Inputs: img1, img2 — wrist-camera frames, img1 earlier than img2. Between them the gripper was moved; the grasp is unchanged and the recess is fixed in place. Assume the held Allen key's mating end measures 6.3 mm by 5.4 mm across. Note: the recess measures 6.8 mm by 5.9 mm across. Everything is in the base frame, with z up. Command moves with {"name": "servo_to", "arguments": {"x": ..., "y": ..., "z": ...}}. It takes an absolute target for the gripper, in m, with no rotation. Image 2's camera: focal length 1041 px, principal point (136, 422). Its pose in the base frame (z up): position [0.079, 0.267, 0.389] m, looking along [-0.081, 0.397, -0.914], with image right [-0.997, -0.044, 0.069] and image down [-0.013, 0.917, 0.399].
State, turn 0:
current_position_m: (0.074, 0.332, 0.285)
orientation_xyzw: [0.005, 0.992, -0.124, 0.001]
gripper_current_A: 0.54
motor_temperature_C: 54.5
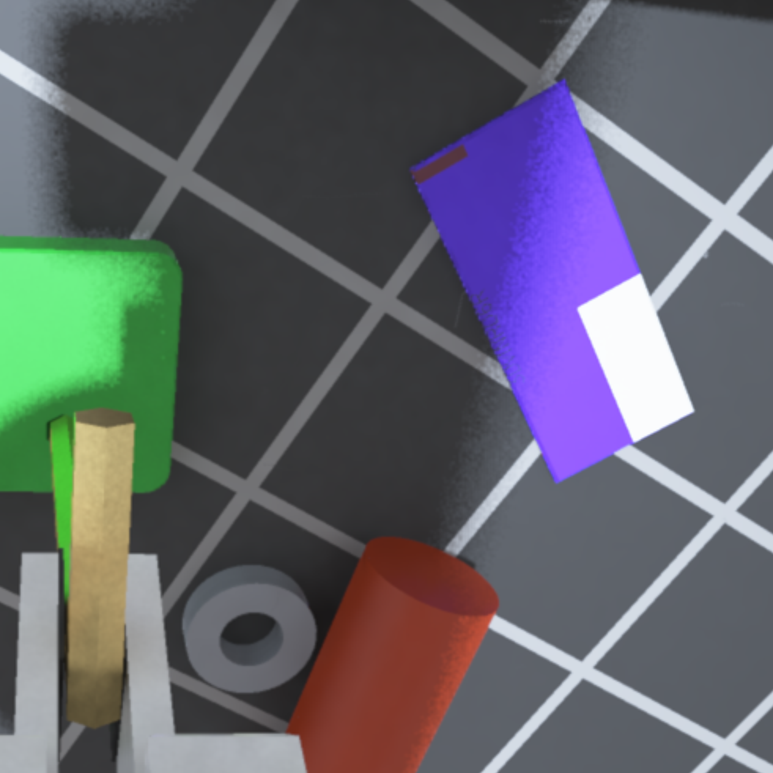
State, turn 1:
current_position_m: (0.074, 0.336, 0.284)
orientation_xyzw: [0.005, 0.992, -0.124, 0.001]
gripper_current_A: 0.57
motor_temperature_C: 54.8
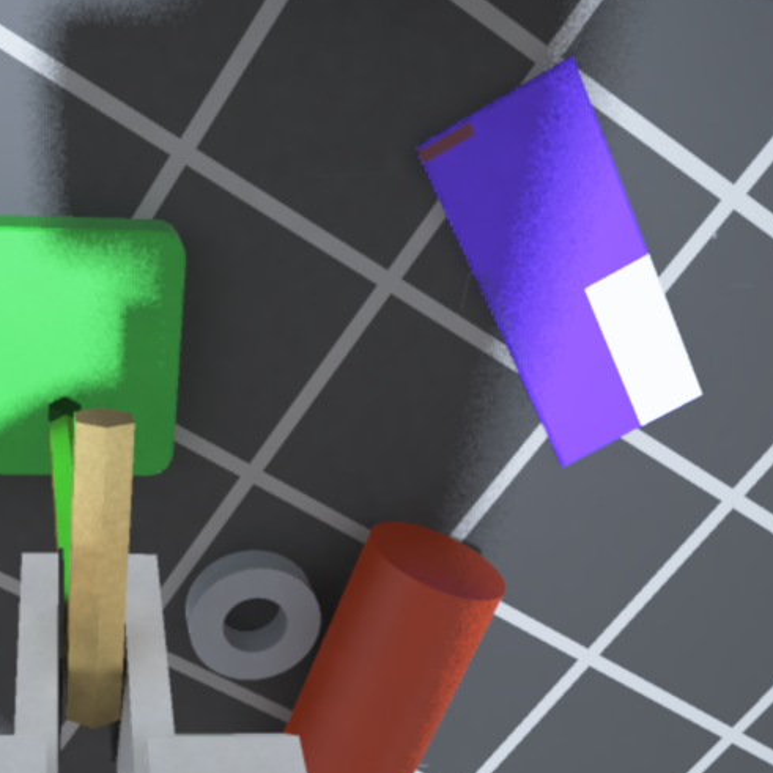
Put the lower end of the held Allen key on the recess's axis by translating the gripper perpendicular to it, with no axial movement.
{"name": "servo_to", "arguments": {"x": 0.074, "y": 0.335, "z": 0.284}}
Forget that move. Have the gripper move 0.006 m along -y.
{"name": "servo_to", "arguments": {"x": 0.074, "y": 0.330, "z": 0.284}}
